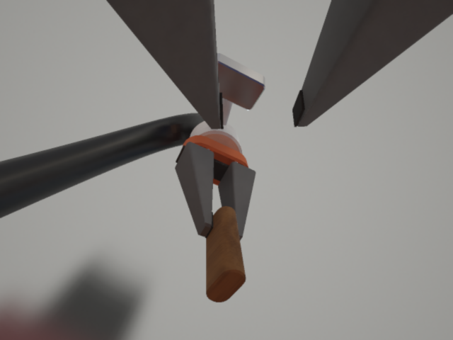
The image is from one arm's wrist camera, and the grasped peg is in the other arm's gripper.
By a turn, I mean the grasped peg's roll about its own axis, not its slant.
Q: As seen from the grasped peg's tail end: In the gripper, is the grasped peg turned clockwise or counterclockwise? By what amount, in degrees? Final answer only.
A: counterclockwise, 7°
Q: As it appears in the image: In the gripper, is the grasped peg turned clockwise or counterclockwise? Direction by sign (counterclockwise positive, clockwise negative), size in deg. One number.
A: -7
